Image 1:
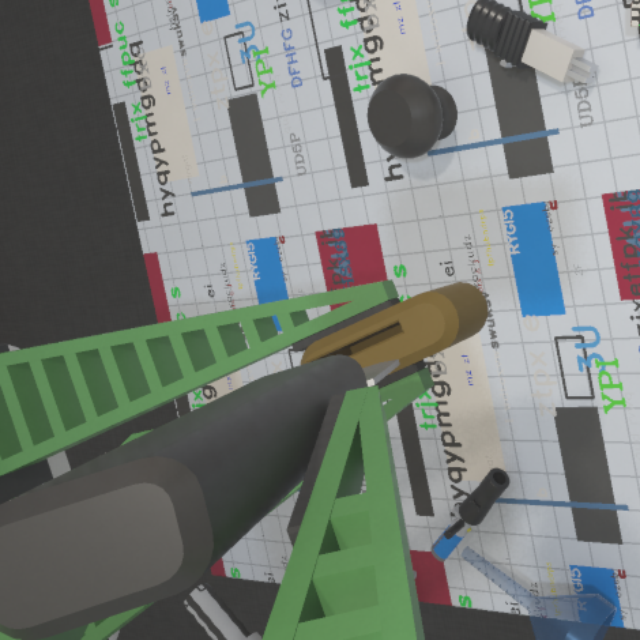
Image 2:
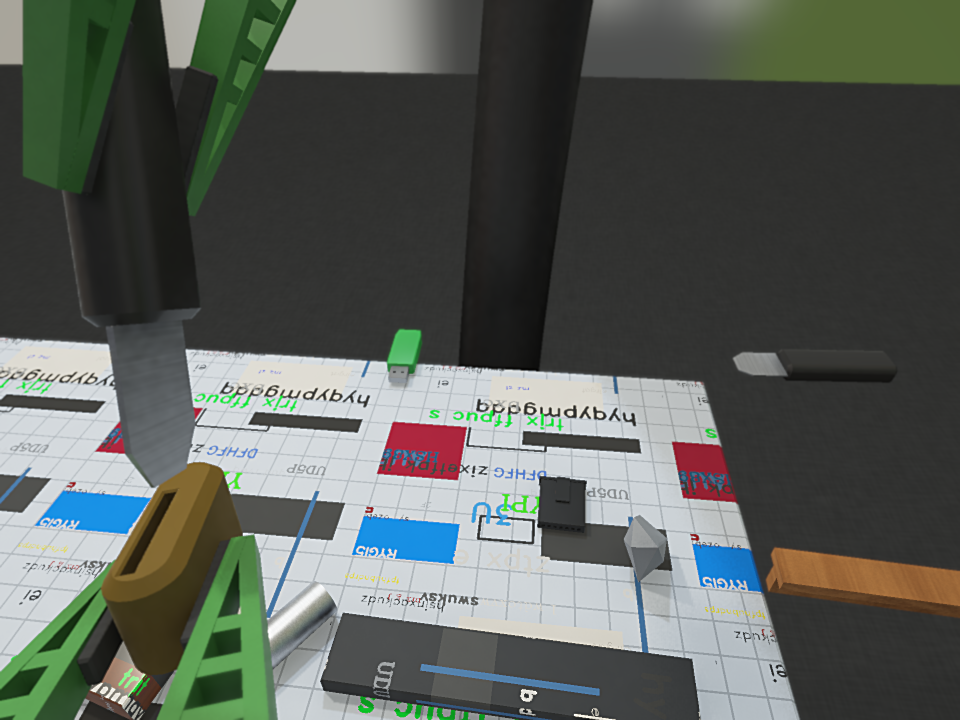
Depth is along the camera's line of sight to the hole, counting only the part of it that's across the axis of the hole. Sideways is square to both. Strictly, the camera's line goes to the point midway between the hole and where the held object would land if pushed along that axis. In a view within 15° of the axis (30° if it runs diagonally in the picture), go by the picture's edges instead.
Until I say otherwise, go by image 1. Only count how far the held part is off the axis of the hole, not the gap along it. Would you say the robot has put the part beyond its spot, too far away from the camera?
No
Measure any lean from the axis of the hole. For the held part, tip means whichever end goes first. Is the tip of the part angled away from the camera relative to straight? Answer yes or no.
yes
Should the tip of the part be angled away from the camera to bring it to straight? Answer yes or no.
no
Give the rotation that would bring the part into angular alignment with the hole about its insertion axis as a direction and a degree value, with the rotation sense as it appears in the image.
anticlockwise 7.6 deg
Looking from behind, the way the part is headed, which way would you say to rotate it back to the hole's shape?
Counterclockwise.
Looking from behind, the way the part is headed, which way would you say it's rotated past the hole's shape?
Clockwise.
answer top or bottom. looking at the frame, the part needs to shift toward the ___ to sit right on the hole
top
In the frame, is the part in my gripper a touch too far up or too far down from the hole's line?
down
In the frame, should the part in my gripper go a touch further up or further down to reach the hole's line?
up
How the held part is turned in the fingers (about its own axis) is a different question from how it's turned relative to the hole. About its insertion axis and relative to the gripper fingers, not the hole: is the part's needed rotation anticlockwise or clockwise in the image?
clockwise
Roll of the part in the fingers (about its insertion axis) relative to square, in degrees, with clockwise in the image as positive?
-6.3°
